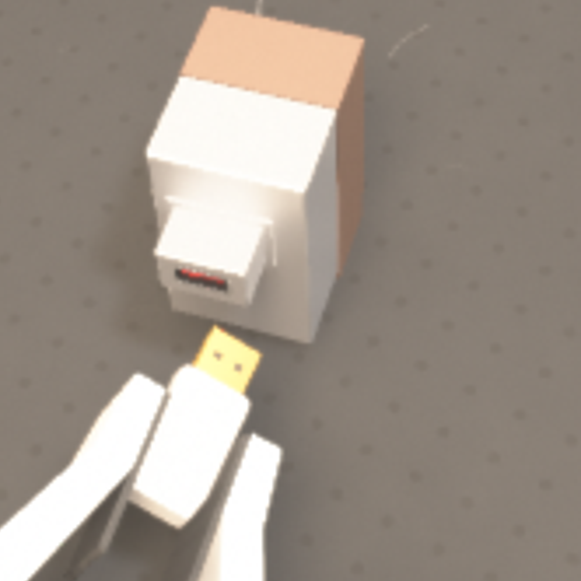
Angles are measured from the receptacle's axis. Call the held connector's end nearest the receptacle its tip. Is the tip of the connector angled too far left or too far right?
Too far right
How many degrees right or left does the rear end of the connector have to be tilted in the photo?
4° right.
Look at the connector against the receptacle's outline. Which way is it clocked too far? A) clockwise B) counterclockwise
A
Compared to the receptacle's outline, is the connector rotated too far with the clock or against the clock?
with
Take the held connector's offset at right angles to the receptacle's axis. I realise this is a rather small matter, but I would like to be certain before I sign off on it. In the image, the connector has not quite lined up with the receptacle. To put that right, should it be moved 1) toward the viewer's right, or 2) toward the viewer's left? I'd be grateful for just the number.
2
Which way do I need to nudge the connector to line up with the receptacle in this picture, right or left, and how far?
Left, 12.0 mm
